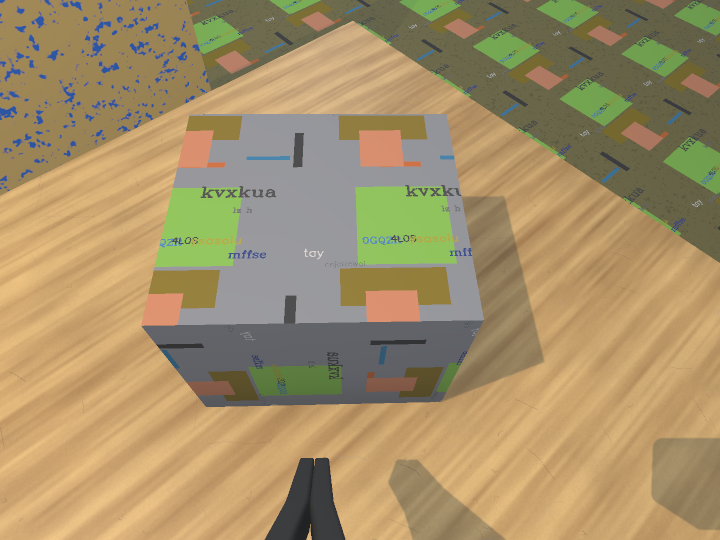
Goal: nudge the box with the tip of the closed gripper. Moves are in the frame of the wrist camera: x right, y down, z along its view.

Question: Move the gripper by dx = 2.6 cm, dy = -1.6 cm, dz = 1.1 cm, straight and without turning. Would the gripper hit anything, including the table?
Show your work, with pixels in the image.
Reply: Path of the gripper's tip: (314, 473) to (395, 411)
Height above the table: 6.1 cm to 6.1 cm
Nothing is in the way.
Answer: No

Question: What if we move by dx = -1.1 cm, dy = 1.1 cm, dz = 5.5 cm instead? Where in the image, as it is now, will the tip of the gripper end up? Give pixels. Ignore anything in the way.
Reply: (299, 444)
